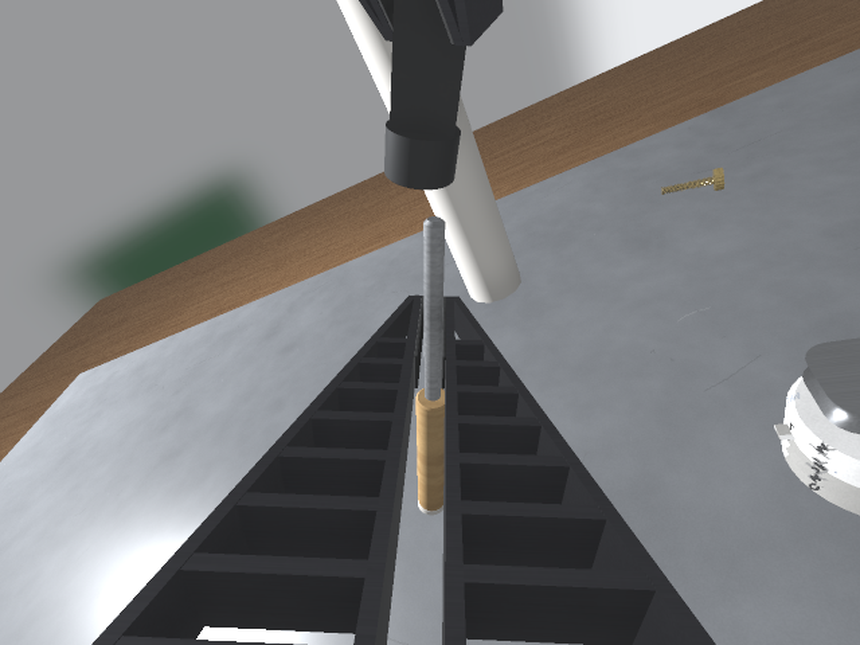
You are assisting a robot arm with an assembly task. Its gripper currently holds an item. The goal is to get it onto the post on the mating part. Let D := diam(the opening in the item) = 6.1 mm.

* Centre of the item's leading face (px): [419, 175]
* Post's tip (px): [434, 219]
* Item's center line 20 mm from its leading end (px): [427, 79]
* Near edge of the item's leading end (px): [418, 190]
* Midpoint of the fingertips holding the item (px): [439, 27]
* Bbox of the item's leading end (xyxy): [384, 161, 454, 190]
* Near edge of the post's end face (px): [434, 221]
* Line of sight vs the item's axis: 68°
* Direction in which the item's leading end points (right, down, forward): [-0.10, 0.75, 0.66]
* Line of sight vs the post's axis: 68°
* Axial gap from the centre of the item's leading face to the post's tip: 12.1 mm
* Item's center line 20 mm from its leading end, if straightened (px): [418, 76]
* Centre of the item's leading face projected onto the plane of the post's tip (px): [420, 224]
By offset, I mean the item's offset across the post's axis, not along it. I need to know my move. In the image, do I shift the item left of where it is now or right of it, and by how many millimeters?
Right of it, 3.6 mm
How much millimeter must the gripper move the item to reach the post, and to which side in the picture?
3.6 mm to the right
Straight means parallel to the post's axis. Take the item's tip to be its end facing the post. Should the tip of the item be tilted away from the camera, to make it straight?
No
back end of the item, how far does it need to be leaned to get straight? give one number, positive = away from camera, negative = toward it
+6°
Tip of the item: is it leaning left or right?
Left.
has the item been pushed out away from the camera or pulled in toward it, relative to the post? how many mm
pulled in toward the camera, 3.4 mm
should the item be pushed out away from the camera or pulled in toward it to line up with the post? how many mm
pushed out away from the camera, 3.4 mm
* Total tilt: 8°
